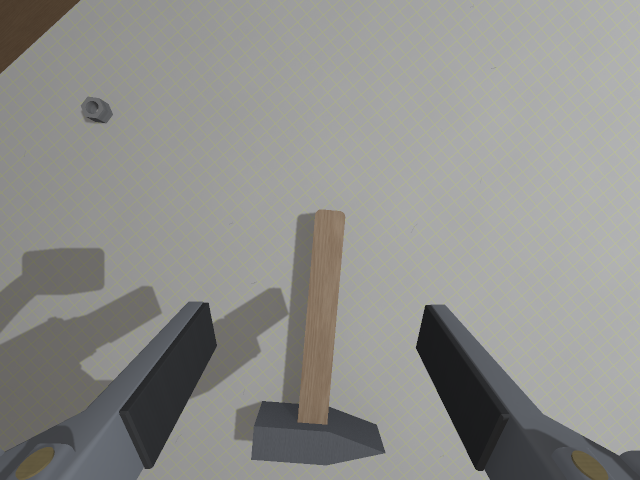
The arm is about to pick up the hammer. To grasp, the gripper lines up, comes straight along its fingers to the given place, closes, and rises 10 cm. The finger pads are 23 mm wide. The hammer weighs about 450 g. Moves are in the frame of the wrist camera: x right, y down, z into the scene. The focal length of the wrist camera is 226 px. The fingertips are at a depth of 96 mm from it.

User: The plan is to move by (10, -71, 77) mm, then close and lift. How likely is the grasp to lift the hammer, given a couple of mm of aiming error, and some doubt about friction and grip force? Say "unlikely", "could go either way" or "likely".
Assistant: unlikely
